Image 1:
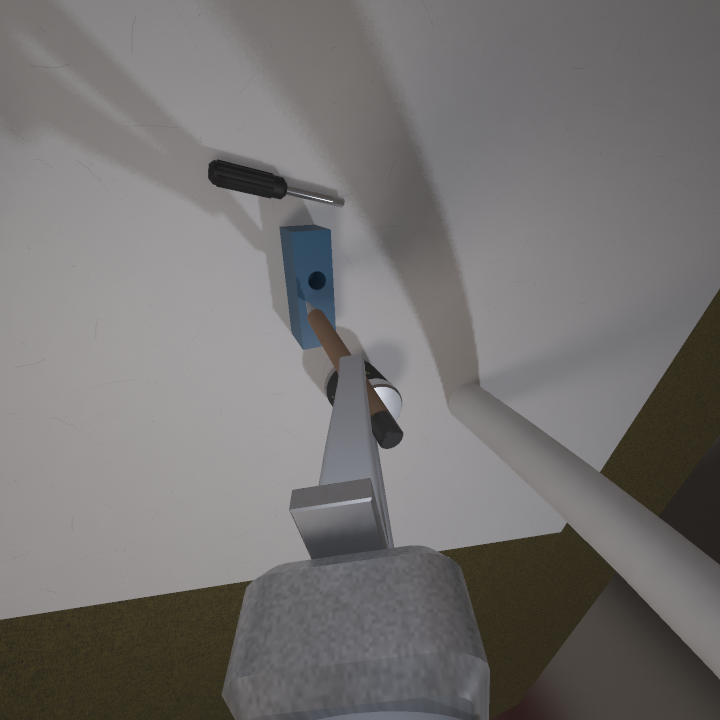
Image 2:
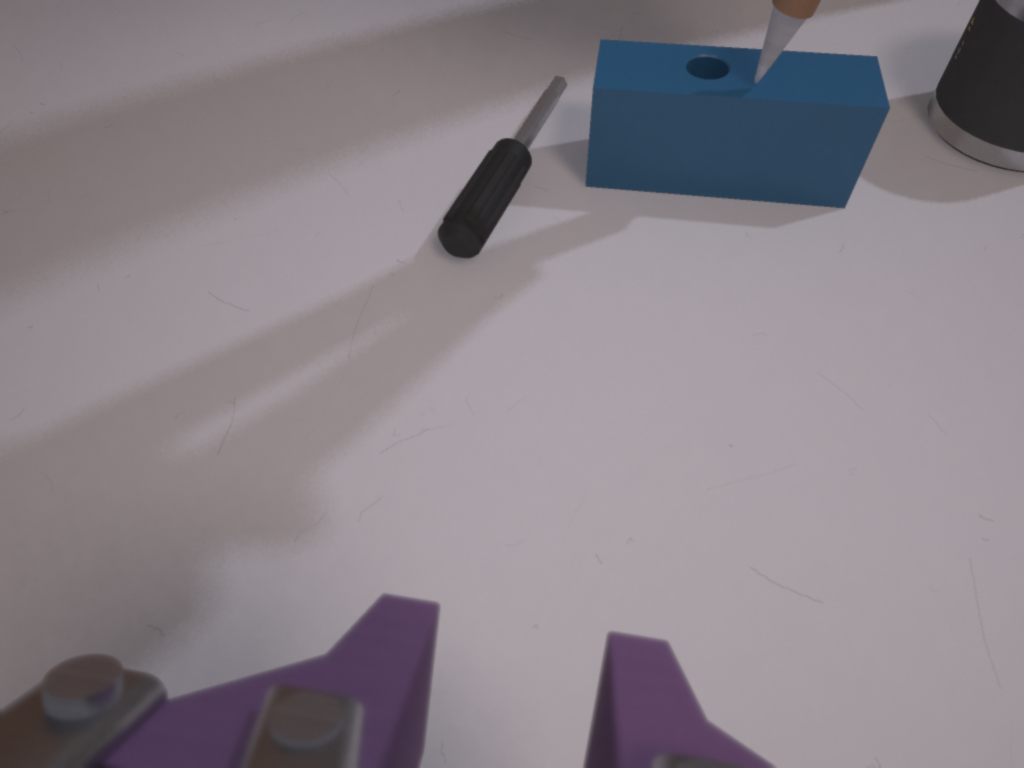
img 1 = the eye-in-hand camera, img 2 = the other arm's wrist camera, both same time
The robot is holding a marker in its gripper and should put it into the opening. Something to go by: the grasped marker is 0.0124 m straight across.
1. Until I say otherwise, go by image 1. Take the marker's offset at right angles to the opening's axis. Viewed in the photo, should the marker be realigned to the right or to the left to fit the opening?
Right

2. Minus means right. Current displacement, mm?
10.1 mm

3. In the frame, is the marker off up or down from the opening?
down

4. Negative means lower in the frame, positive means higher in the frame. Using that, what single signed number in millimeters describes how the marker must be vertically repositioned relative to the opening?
+14.5 mm

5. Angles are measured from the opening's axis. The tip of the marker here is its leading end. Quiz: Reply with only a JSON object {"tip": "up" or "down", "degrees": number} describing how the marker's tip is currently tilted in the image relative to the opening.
{"tip": "up", "degrees": 10}

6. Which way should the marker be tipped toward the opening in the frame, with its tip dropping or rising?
dropping

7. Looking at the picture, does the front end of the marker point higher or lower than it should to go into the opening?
higher
